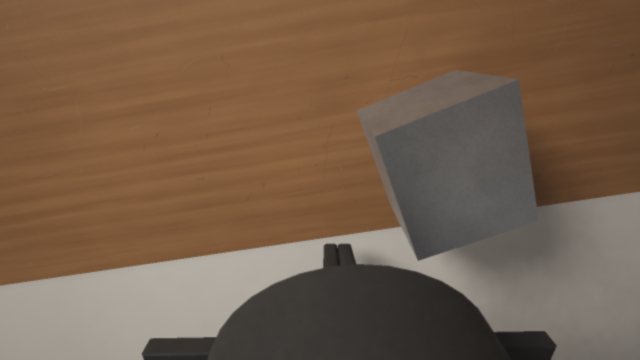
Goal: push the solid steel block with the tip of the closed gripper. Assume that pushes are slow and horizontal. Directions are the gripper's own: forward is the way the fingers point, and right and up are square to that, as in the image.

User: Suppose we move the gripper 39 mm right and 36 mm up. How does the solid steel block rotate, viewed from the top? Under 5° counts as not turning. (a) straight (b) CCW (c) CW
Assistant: b
